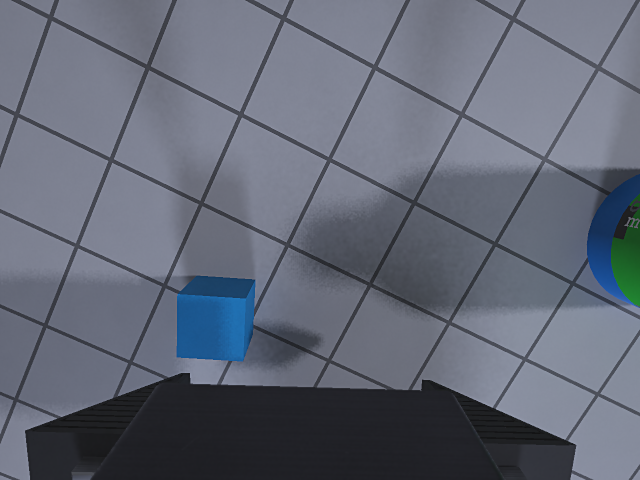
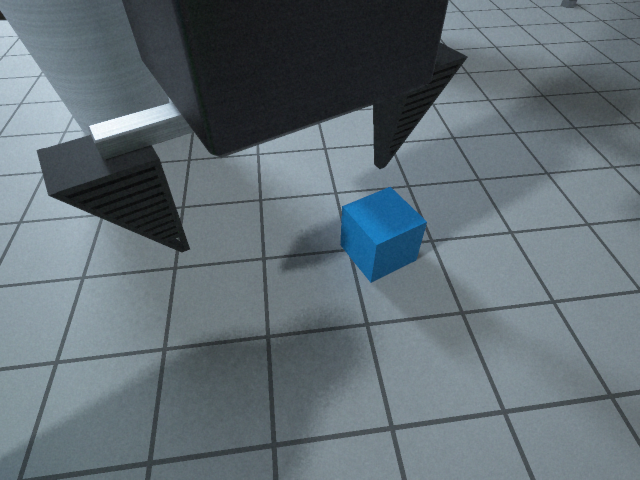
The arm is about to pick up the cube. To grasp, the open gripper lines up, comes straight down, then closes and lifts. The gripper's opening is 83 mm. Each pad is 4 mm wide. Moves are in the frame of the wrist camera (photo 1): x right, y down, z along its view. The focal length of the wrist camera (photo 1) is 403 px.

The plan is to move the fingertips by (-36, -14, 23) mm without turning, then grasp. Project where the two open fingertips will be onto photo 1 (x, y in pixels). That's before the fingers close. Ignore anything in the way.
(119, 325) and (320, 331)

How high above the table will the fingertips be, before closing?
17 mm

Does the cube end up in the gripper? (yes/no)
yes

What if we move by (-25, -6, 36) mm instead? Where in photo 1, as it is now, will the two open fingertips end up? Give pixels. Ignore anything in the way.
(159, 336) and (345, 342)
